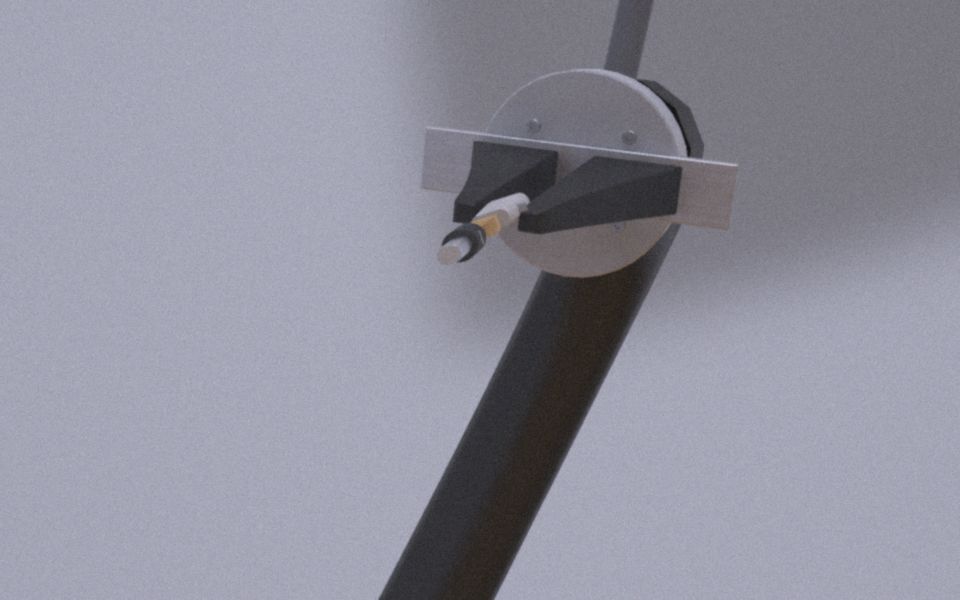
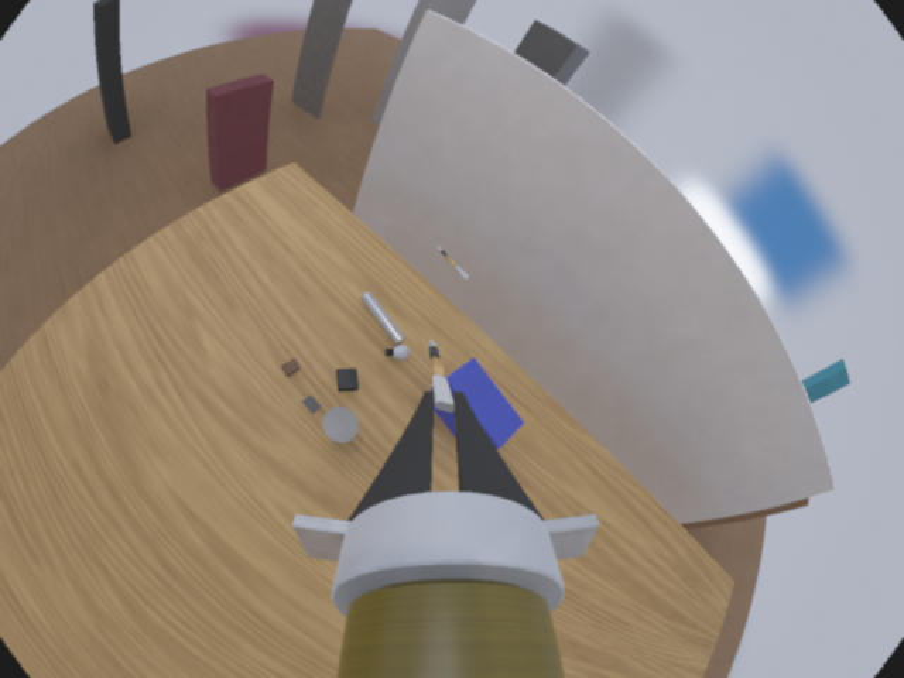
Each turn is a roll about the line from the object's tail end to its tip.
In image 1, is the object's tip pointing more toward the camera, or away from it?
Toward
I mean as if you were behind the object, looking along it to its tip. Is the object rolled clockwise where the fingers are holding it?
Yes
